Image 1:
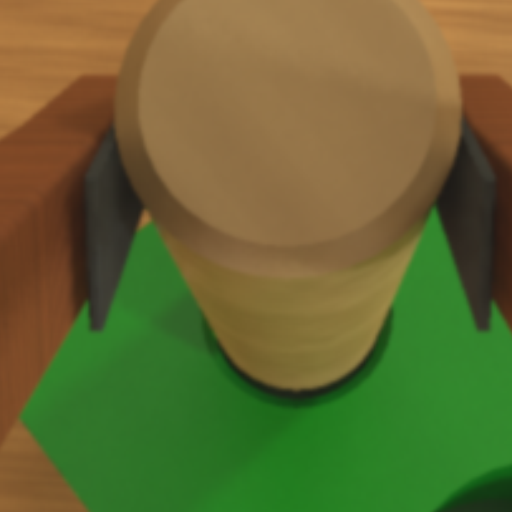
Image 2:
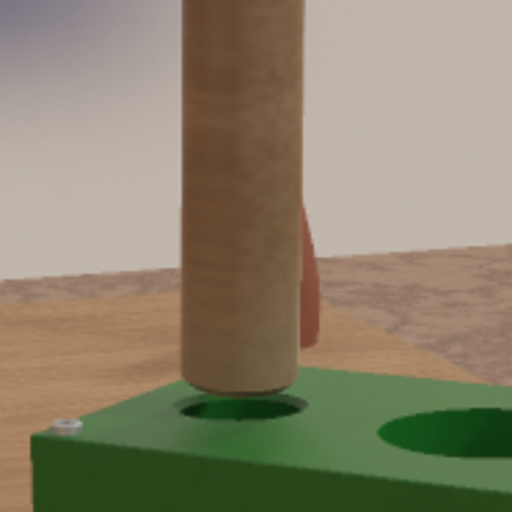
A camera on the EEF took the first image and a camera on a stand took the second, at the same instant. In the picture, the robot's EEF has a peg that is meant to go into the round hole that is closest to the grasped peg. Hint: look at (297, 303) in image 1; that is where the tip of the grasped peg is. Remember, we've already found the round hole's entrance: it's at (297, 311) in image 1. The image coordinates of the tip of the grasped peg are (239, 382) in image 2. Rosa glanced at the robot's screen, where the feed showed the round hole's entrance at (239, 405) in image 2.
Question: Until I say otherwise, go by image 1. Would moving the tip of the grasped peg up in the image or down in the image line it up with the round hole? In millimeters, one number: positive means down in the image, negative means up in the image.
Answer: -0.1
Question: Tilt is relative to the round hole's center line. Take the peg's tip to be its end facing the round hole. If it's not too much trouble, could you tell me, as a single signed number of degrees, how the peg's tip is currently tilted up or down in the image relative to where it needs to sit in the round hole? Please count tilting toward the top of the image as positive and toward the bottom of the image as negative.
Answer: +6°
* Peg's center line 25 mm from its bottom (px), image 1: (295, 280)
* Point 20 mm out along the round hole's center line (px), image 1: (297, 278)
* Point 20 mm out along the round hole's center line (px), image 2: (238, 315)
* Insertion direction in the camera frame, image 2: [0.03, 0.99, 0.13]
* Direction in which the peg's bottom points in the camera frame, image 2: [0.00, 0.97, 0.24]
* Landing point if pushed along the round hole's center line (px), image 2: (240, 405)
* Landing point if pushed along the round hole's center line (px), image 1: (296, 312)
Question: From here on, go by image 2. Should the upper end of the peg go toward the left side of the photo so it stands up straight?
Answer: Yes
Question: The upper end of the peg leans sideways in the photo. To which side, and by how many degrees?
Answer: Right, 2°
